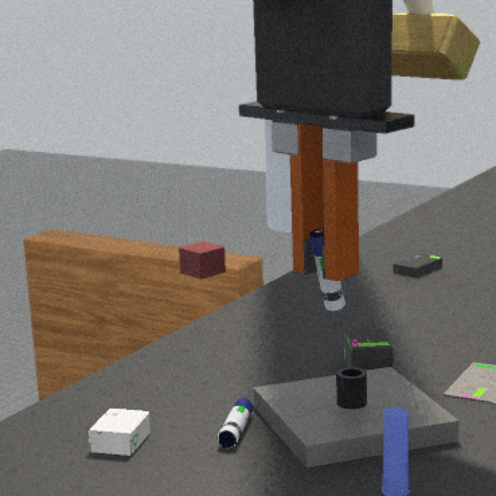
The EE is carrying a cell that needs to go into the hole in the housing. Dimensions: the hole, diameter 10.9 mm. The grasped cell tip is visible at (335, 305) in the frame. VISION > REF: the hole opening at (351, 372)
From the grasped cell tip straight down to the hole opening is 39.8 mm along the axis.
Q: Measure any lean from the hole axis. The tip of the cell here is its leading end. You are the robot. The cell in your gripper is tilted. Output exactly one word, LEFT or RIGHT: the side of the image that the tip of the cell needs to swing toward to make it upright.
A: LEFT

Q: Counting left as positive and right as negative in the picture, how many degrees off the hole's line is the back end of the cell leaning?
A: 10°

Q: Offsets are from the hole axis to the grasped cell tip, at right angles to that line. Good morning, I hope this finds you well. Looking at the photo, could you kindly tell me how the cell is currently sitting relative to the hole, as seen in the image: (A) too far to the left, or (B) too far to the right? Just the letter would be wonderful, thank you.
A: A

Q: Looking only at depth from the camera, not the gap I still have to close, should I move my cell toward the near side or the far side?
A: Toward the far side.

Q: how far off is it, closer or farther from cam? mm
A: closer, 6.9 mm

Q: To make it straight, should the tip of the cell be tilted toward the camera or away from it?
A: The tip should be tilted 15° toward the camera.

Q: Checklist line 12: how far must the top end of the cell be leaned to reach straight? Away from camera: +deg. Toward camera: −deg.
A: 15°
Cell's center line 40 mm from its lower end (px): (320, 239)
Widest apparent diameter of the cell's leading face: 19 px
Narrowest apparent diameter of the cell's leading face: 10 px
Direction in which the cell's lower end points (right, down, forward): [0.22, 0.82, 0.53]
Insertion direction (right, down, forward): [0.03, 0.95, 0.32]
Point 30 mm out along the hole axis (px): (351, 319)
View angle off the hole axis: 69°
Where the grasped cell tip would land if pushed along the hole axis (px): (335, 377)
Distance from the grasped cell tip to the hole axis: 10.8 mm
